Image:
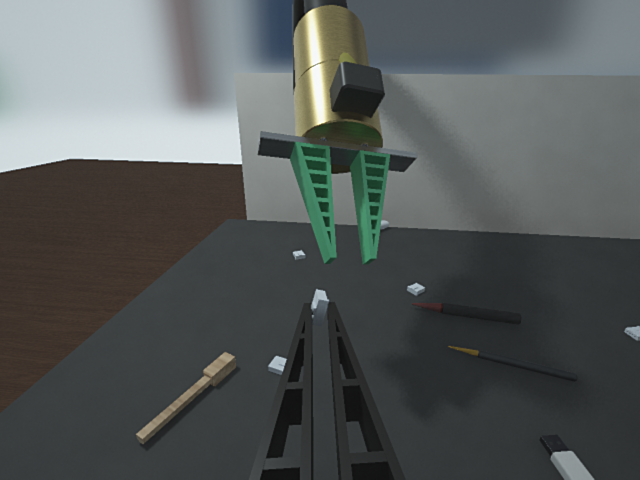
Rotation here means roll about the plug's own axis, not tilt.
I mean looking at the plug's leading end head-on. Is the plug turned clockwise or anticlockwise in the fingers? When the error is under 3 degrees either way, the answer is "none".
Anticlockwise

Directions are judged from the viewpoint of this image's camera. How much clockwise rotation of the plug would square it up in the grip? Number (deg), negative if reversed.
-17
